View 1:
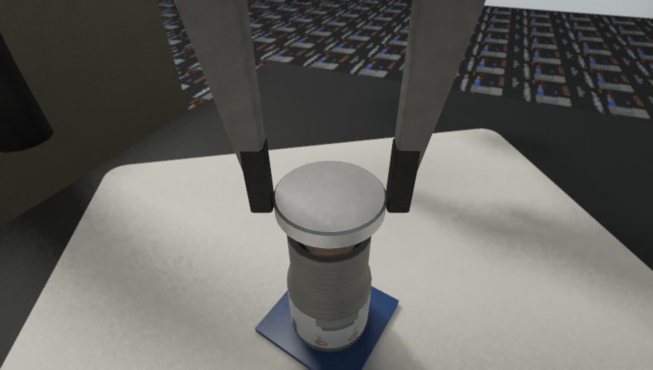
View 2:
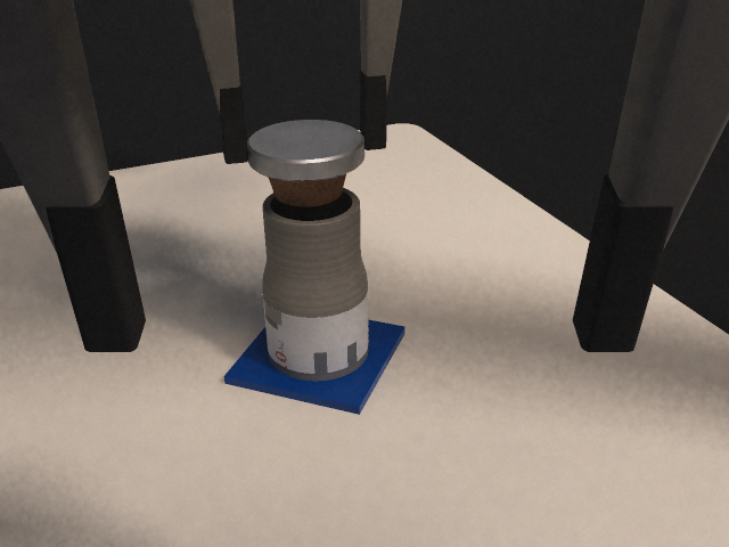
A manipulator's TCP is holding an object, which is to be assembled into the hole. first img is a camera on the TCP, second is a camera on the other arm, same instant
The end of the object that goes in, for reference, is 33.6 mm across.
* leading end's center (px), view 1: (329, 231)
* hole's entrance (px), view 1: (329, 228)
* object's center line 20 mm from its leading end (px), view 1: (329, 198)
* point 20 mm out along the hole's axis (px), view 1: (329, 196)
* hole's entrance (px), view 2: (311, 202)
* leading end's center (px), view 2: (308, 192)
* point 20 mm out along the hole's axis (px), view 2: (309, 157)
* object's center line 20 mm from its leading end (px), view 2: (306, 146)
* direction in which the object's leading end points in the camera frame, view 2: [0.02, 0.86, 0.51]
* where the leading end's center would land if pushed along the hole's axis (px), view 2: (308, 198)
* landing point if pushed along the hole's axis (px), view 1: (329, 235)

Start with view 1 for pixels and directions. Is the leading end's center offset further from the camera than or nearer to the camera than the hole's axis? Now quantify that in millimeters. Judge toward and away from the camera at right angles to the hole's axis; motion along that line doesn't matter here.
nearer, 4.3 mm

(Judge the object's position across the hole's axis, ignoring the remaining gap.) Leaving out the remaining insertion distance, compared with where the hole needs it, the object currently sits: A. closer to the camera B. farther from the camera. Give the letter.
A
